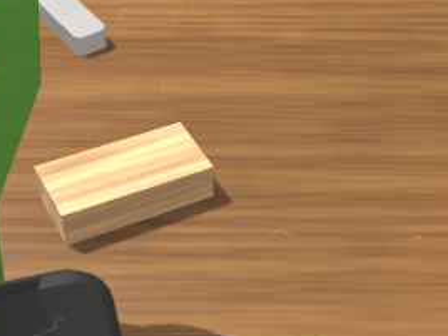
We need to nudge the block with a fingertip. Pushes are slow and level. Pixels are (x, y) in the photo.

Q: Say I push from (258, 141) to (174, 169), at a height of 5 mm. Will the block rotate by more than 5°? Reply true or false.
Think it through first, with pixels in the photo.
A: In the photo, it goes mostly left.
The center of mass is at (125, 181). Projected to the push's height, it's at (125, 186).
The push's line passes through the center of mass.
Pushing left, through the center of mass, slides it with almost no turn.
Answer: false
